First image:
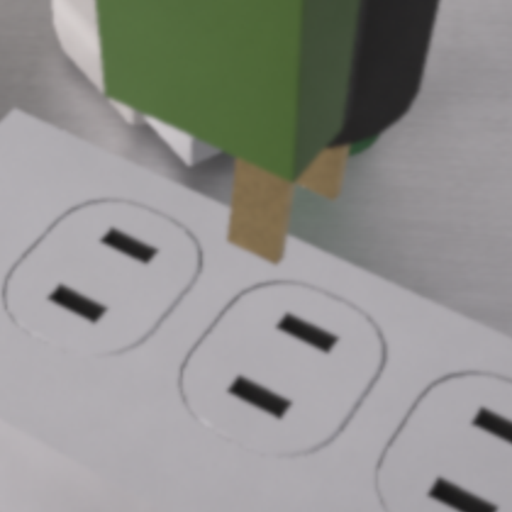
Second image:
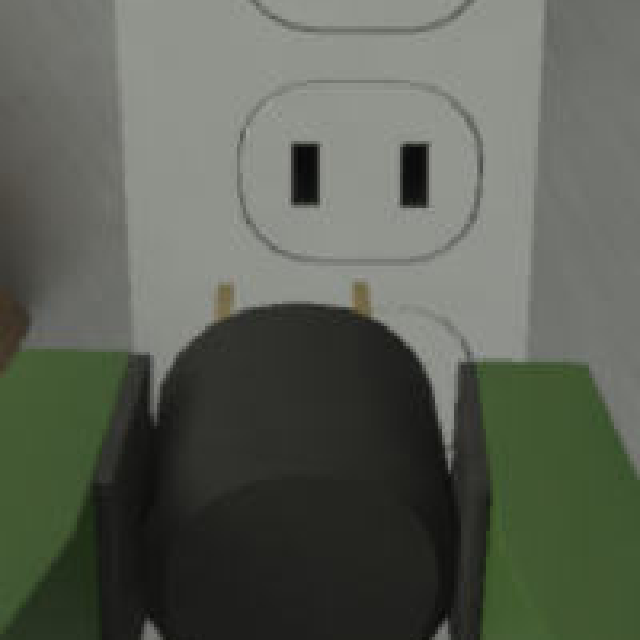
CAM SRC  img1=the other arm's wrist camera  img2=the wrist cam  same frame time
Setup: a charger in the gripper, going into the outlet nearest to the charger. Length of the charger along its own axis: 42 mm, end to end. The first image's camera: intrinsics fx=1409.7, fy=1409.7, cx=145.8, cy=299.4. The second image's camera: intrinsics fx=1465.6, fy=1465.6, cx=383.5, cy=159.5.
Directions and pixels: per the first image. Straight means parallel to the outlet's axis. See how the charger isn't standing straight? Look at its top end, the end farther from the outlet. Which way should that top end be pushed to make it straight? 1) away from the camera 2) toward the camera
2
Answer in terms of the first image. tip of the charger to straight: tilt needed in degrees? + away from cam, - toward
+3.6°
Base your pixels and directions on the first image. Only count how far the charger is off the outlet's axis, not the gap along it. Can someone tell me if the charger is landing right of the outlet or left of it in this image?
It's landing left of it.
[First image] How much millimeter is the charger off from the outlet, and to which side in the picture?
2 mm to the left
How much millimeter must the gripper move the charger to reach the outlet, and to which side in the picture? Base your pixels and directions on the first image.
2 mm to the right
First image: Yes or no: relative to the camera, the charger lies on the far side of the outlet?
No
